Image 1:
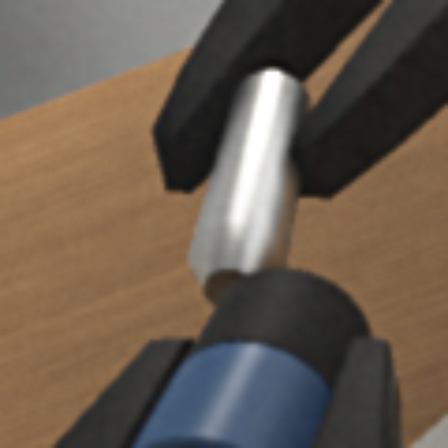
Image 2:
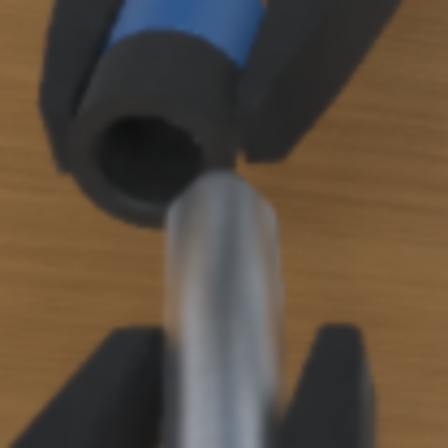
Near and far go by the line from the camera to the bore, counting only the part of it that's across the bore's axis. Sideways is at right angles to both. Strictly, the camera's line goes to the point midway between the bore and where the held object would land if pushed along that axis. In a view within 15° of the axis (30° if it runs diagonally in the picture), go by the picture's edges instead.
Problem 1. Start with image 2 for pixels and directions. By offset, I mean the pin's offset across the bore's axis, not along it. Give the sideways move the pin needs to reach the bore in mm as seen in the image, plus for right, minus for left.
-7.0 mm
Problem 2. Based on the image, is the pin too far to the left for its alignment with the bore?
No
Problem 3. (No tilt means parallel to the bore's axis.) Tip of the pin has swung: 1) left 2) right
1
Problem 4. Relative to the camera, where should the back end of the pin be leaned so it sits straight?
Away from the camera
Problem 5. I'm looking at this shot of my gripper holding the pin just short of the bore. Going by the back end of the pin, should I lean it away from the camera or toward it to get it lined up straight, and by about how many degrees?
Away from the camera, 4°
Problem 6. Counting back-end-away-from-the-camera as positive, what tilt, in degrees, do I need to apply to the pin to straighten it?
4 degrees
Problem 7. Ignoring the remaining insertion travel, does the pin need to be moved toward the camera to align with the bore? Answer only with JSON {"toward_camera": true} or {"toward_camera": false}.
{"toward_camera": false}
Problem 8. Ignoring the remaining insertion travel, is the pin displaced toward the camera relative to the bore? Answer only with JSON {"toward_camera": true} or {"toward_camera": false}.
{"toward_camera": true}
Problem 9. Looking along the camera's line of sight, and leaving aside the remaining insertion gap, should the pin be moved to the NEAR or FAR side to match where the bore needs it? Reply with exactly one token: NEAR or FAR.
FAR
